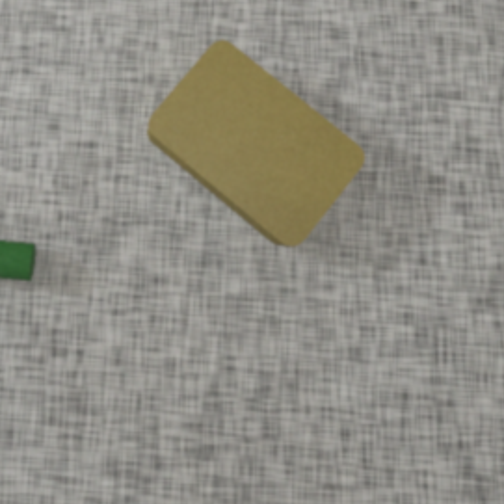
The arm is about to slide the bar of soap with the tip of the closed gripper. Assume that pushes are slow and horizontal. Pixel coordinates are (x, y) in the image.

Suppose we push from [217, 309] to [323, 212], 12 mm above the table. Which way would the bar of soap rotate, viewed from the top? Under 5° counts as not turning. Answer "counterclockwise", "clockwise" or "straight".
counterclockwise
